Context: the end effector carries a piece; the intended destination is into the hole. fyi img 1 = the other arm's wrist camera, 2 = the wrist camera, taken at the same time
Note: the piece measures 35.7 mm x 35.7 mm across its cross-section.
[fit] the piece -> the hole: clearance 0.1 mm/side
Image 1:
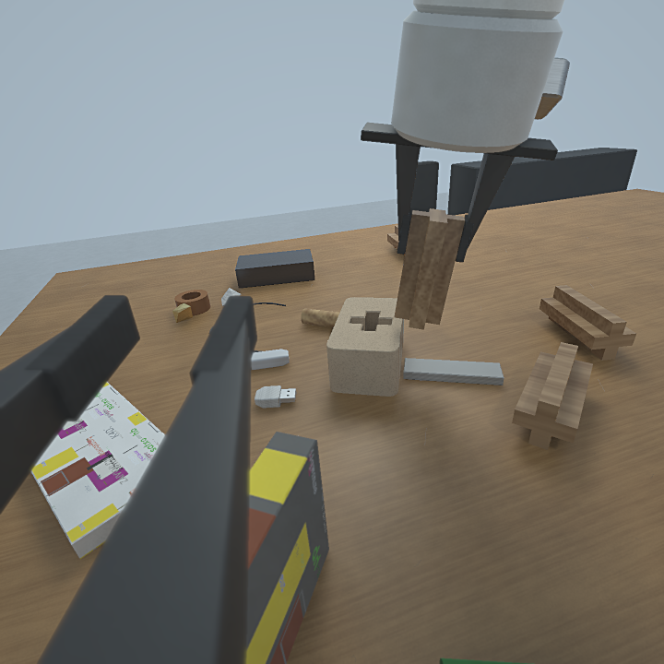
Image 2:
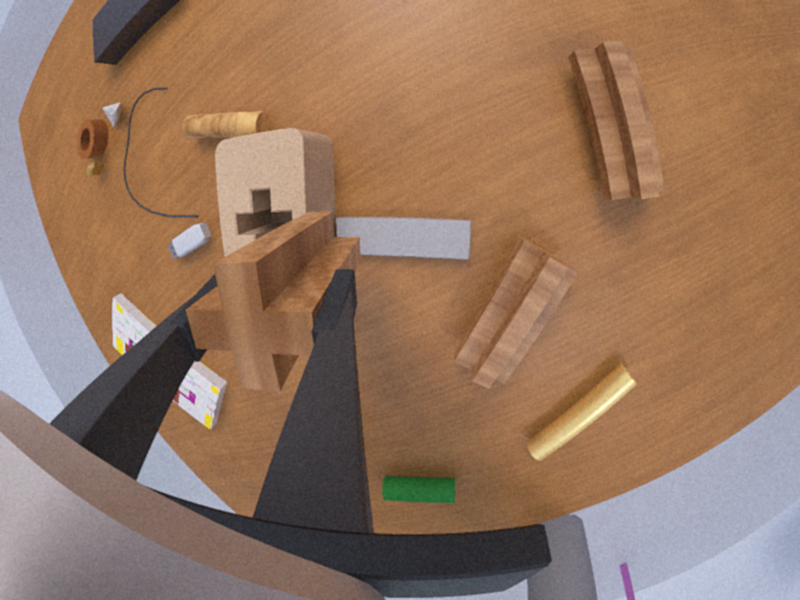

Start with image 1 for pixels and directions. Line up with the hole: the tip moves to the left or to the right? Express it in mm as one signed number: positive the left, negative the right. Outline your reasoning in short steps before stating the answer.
Tip at [416, 317], hole at [370, 320]
Gap along the axis ≈ 9.6 mm
Pushed straight in, it lands at [416, 328]
Its miss has a component of 45.6 px to the right
Scale that way ≈ 1.21 px/mm
Offset = 45.6 / 1.21 = 37.7 mm
Answer: 37.7

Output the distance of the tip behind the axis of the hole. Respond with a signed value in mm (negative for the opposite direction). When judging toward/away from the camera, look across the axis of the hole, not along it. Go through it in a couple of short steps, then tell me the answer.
Image 1: tip at [416, 317], hole at [370, 320]
Image 2: tip at [322, 249], hole at [262, 223]
Let g be the gap along the axis, d the offset away from image 1's camera, and s the offset to the right in image 1
s ≈ 37.5 mm
In image 1 it looks 1.2 mm out along the axis: 0.89 g + 0.45 d - 0.03 s = 1.2
In image 2 it looks 20.1 mm across the axis (down is positive): -0.99 d + 0.17 s = 20.1
Solving: g = 9.6 mm, d = -13.9 mm
Answer: -13.9

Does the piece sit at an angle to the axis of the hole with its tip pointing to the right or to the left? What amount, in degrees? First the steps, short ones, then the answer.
Tip at [416, 317]
50 mm back along its center line: [429, 258]
If it were straight, that would be at [419, 257]
The difference has a component of 9.8 px to the right
At about 1.39 px/mm, that's 9.8 / 1.39 = 7.1 mm
Its tail end leans asin(7.1 / 50) = 8° that way, so its tip points to the left
Answer: Left, 8°

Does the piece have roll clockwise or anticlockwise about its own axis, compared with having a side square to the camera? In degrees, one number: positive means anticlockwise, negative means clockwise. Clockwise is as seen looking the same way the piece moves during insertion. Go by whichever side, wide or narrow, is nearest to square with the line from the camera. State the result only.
4
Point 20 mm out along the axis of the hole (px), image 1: [370, 298]
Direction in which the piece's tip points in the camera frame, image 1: [-0.08, 0.85, 0.51]
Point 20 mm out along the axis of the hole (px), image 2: [240, 231]
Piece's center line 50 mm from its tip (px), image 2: [286, 287]
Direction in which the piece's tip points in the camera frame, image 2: [0.01, -0.39, 0.92]
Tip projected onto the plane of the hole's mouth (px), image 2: [329, 244]
